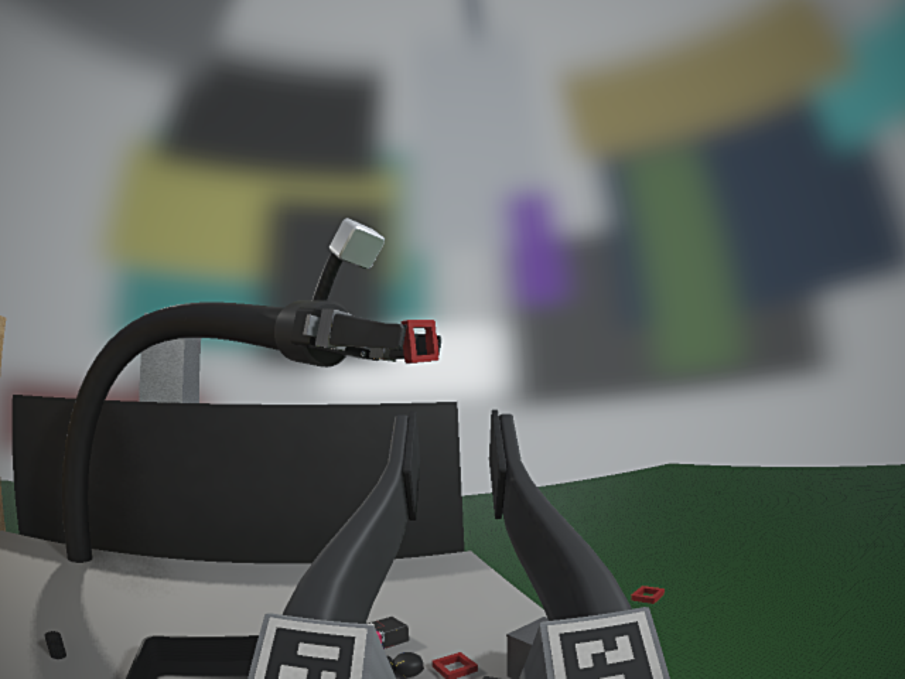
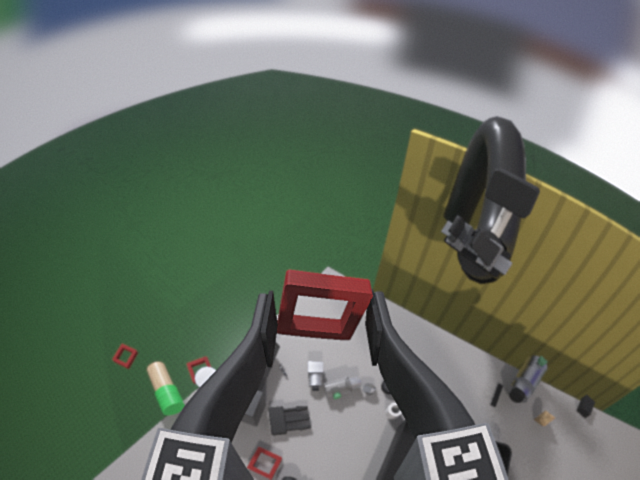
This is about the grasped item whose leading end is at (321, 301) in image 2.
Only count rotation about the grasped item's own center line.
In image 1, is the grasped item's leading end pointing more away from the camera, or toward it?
Toward

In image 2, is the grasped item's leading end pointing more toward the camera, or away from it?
Away

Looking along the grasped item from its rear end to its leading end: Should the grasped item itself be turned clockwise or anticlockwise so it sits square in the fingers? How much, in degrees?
12.4° anticlockwise

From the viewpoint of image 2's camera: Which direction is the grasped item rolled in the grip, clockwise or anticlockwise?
Clockwise
